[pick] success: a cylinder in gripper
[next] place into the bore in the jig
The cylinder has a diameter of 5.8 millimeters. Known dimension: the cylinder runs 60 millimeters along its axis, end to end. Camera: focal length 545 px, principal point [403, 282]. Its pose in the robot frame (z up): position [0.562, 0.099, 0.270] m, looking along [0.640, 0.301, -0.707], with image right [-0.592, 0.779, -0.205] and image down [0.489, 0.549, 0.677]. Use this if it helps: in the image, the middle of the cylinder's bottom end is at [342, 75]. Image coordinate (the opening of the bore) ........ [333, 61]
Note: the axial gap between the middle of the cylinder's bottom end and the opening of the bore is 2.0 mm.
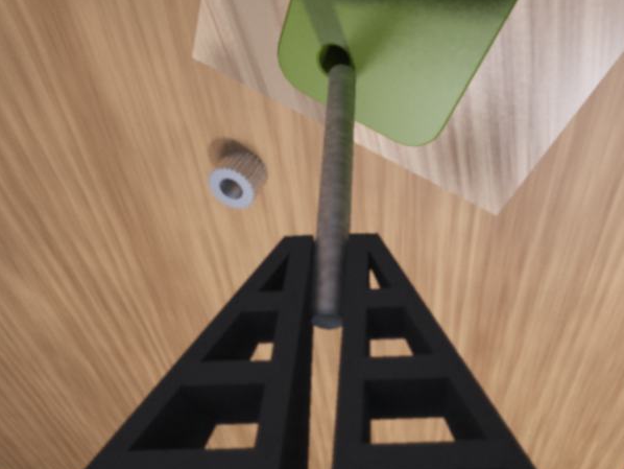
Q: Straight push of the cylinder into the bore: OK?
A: No. Swing the cylinder's tail end 13° to the left and 12° toward the top of the picture, pivoting on its tip. Shift the cylinder 2.4 mm to the left and 2.0 mm toward the top of the picture. Then slide it straight in.
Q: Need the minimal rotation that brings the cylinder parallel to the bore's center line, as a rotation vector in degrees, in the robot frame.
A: [18, -2, 0]
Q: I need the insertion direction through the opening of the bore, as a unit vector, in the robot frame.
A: [0.00, 0.00, -1.00]
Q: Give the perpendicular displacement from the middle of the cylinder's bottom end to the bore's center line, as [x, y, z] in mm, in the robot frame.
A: [-0.2, -3.1, 0.0]
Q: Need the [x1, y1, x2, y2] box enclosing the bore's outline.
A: [318, 45, 349, 77]
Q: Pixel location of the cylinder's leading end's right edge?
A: [354, 75]
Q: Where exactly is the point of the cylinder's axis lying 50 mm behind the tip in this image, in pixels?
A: [331, 265]
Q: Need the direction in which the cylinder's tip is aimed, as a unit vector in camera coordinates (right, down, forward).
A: [-0.03, -0.83, 0.56]
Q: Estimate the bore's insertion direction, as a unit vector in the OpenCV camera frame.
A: [0.20, -0.68, 0.71]
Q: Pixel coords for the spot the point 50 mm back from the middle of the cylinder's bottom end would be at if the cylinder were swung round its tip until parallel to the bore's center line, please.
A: [246, 214]
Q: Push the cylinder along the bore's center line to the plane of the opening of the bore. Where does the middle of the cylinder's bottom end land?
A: [345, 72]
